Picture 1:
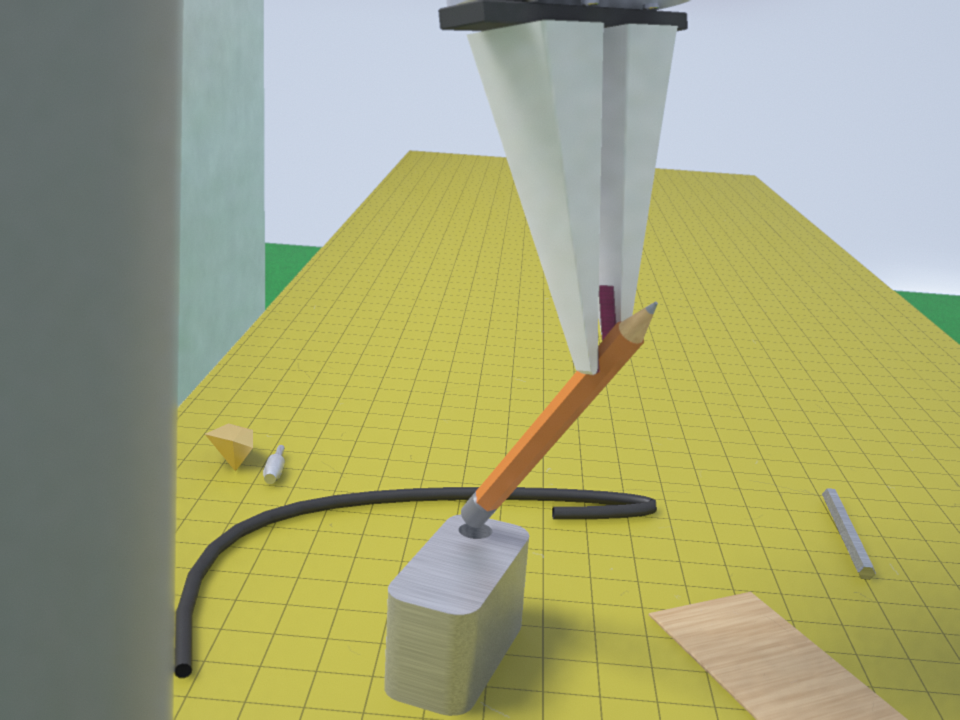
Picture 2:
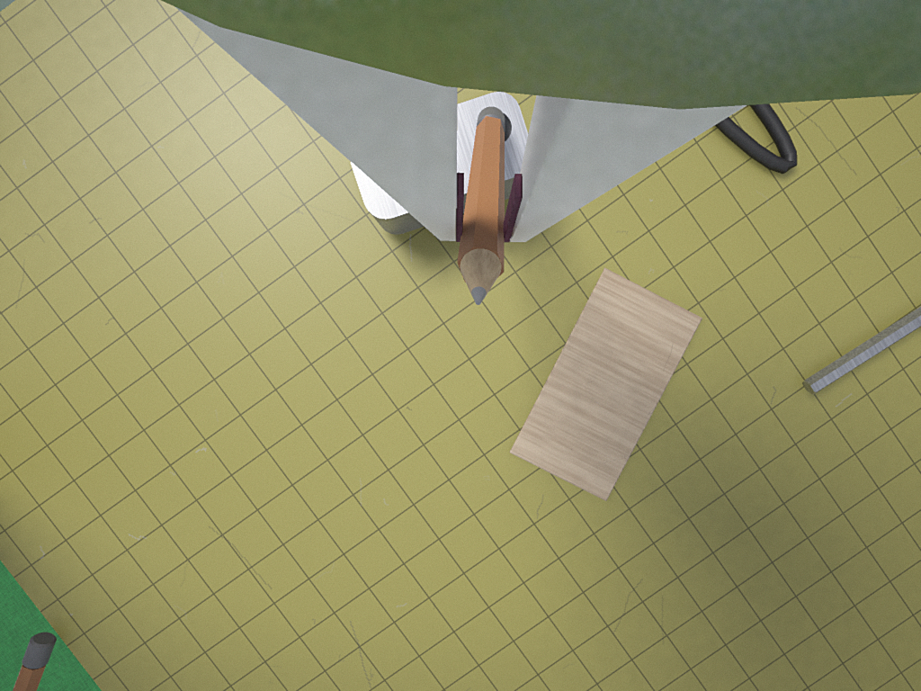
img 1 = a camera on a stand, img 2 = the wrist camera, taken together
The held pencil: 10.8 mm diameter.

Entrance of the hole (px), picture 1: [475, 530]
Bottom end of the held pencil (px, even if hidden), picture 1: [472, 517]
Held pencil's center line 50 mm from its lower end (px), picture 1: [532, 446]
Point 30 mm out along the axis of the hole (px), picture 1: [480, 462]
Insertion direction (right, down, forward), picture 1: [-0.06, 0.94, 0.33]
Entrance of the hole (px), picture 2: [494, 127]
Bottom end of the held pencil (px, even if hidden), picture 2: [491, 120]
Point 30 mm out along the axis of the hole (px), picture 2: [500, 98]
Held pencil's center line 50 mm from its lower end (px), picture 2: [488, 164]
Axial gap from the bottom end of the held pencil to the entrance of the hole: 6 mm
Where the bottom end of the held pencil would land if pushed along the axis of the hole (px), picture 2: [490, 126]
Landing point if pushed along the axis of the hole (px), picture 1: [471, 531]

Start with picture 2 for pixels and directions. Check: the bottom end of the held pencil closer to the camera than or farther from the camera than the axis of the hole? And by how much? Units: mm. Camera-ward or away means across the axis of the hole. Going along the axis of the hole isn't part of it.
0 mm

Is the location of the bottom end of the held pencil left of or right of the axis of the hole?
Left

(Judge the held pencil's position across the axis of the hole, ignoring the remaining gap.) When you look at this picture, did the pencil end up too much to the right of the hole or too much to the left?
left

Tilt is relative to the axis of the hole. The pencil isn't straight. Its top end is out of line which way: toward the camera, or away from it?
toward

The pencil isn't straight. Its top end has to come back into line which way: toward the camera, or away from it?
away

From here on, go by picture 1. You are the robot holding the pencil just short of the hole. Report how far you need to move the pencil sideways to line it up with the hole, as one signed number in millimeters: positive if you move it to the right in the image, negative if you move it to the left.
+2 mm
